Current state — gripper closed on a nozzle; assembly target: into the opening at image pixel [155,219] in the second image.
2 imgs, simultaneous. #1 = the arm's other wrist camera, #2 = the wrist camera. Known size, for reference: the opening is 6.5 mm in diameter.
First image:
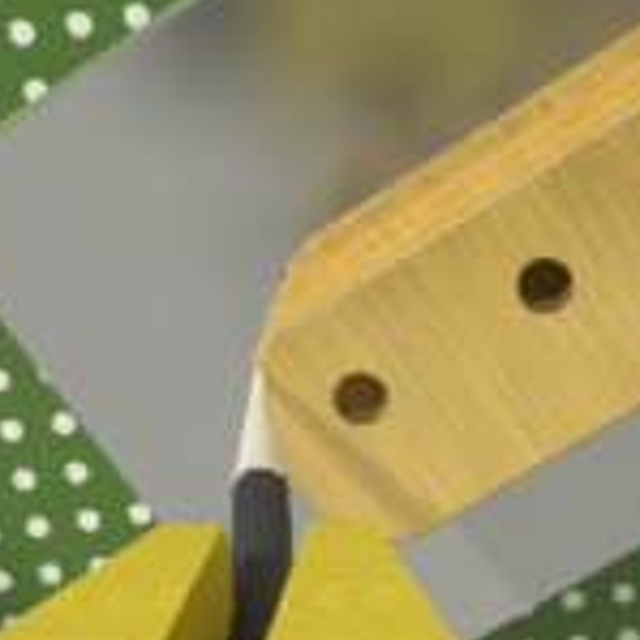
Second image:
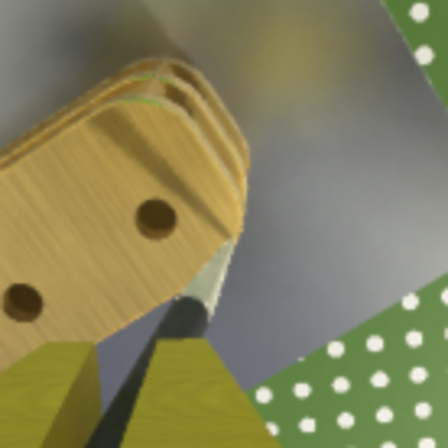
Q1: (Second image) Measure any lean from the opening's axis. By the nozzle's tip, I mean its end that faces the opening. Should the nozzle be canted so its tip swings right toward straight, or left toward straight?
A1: Left
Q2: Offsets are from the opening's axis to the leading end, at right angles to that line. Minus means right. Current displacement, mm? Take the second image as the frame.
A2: -11.8 mm
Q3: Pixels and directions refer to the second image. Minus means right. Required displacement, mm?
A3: 11.8 mm
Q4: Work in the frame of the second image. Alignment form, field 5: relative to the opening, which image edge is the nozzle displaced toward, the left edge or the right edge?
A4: Right edge
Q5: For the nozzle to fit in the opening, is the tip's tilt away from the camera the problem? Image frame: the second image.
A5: No
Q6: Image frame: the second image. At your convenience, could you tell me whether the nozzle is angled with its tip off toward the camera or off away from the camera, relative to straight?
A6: Toward
